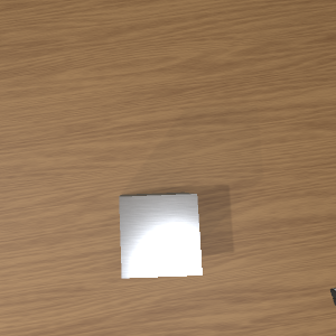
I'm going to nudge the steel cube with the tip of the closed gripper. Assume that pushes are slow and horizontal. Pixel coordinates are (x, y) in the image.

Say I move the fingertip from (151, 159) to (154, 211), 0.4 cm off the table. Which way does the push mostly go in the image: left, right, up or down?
down

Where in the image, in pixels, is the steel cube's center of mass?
(156, 230)

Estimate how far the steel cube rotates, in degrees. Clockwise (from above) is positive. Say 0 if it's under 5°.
0
